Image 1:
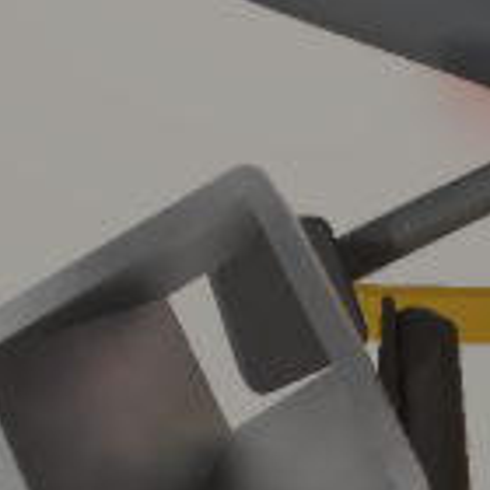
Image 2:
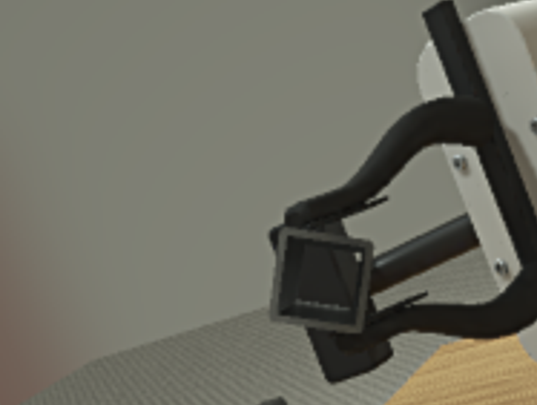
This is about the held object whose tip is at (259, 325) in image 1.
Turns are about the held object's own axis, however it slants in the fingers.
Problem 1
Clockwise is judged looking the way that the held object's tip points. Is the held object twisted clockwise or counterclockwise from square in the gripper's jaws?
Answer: Counterclockwise

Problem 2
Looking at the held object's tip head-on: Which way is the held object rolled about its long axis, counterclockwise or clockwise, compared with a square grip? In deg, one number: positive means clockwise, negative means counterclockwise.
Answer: 30.8

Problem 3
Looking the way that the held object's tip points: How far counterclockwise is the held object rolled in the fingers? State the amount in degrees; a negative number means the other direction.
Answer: 30.8

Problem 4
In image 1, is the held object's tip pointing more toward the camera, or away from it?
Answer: Away

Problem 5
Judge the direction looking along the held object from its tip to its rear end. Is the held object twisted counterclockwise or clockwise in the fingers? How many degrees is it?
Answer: 30.8° clockwise
